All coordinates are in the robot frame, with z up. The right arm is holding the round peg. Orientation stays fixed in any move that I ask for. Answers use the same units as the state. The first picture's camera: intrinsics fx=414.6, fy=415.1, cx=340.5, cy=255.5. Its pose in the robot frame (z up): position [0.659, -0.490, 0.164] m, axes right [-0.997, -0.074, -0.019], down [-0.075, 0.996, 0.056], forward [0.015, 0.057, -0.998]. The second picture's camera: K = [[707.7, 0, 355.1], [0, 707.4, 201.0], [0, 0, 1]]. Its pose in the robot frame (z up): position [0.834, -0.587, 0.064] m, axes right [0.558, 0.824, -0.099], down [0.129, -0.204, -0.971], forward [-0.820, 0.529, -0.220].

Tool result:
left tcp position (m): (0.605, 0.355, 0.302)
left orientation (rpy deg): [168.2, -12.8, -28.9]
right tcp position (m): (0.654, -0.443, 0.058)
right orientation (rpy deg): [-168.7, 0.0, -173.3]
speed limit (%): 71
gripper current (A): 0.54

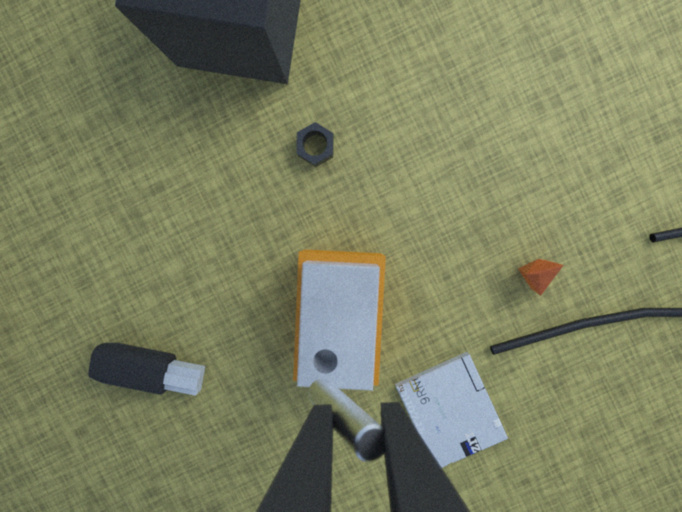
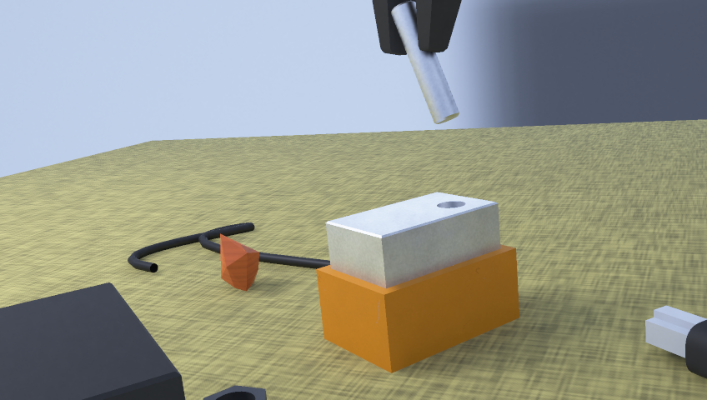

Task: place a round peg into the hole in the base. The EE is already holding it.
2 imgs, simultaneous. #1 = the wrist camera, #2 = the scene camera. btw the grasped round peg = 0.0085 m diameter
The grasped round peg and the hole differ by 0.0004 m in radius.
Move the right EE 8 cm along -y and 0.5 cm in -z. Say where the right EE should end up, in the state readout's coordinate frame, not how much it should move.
(0.654, -0.523, 0.053)

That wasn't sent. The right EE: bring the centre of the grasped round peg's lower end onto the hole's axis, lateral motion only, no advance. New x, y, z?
(0.654, -0.444, 0.058)
